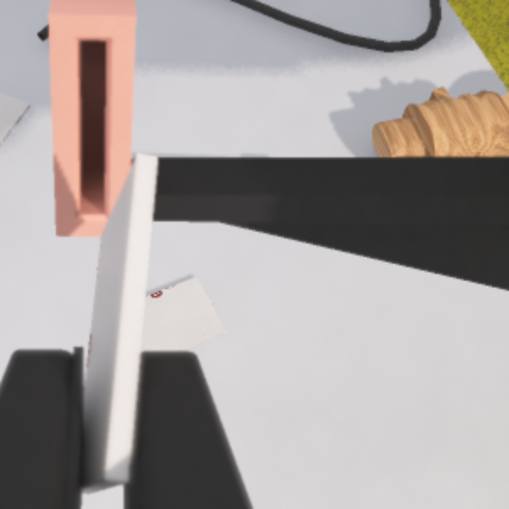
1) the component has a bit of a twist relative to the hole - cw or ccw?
cw
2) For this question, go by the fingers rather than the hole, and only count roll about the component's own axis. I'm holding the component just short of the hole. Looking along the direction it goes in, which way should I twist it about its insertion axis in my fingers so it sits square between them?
Counterclockwise
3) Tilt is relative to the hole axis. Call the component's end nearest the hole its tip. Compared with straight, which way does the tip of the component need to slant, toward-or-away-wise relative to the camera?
Away from the camera
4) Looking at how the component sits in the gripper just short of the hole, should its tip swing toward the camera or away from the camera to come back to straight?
Its tip should swing 32° away from the camera.
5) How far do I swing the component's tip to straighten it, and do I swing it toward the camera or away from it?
32°, away from the camera
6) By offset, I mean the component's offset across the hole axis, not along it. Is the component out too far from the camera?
Yes
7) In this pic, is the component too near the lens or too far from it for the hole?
Too far
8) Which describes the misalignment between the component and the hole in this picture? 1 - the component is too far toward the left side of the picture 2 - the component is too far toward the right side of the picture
2
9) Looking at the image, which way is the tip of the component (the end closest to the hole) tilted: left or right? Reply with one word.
right
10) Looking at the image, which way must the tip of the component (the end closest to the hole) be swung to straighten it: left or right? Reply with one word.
left
